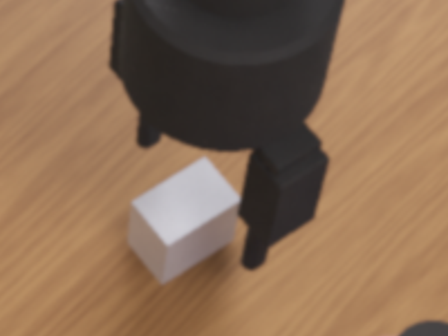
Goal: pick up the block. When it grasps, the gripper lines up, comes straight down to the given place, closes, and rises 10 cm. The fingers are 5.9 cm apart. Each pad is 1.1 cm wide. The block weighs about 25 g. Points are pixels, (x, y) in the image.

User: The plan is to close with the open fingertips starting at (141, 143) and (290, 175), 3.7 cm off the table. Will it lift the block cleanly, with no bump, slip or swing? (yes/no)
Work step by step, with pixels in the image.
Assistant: Way in: clear.
Between the pads: nothing. They close 0.4 cm short of it.
Answer: no
